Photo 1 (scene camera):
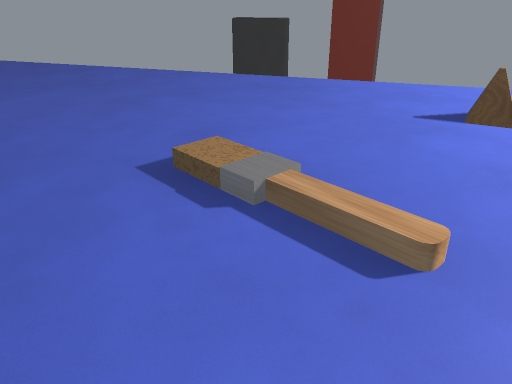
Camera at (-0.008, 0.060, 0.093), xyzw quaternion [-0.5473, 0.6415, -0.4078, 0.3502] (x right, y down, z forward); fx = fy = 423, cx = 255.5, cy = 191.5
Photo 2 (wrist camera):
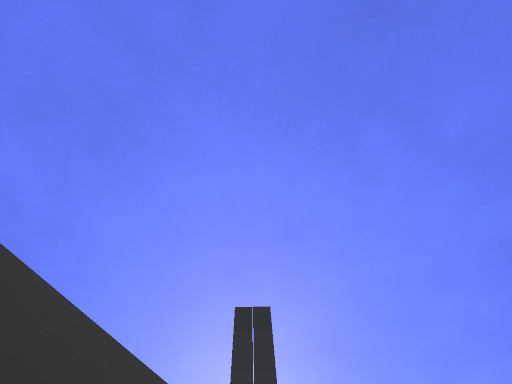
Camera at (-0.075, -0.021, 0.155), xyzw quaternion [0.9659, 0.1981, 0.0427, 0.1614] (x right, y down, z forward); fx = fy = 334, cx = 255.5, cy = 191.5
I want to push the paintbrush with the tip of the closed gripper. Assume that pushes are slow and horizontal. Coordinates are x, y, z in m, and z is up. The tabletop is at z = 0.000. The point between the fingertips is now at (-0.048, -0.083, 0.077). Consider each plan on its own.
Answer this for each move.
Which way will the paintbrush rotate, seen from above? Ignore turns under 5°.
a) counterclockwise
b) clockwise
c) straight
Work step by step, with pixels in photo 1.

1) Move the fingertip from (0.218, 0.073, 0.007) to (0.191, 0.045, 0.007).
Center of mass: (275, 183)
Path: (170, 165) to (225, 180)
Looking along the push, its line passes 0.014 m right of the center of mass.
The fingertip meets that side 77° from head-on, so it slides along it, and the force ends up near the center of mass.
Answer: c

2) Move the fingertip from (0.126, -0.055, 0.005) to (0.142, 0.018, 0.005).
Center of mass: (275, 183)
Path: (483, 232) to (300, 228)
Looking along the push, its line passes 0.043 m left of the center of mass.
Pushing on the left turns it clockwise.
Answer: b

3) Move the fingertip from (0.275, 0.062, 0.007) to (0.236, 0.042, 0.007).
Center of mass: (275, 183)
Path: (189, 133) to (224, 151)
Looking along the push, its line passes 0.003 m left of the center of mass.
That leaves almost no lever to turn it.
Answer: c

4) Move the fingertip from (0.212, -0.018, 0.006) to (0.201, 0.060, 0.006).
Center of mass: (275, 183)
Path: (330, 161) to (195, 177)
Looking along the push, its line passes 0.020 m right of the center of mass.
Pushing on the right turns it counterclockwise.
Answer: a

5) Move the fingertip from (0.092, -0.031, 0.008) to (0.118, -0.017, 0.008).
Center of mass: (275, 183)
Path: (485, 283) to (407, 245)
The line of the push goes through the center of mass.
That leaves almost no lever to turn it.
Answer: c
